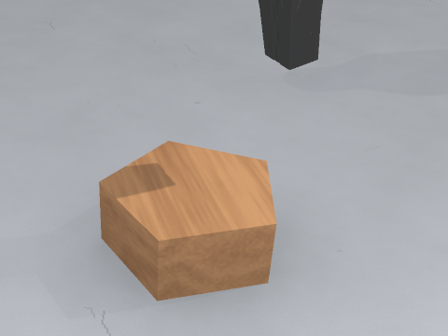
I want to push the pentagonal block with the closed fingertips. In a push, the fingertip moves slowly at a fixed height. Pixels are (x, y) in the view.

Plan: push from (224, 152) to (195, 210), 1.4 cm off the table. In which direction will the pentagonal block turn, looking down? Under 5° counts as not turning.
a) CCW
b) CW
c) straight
c
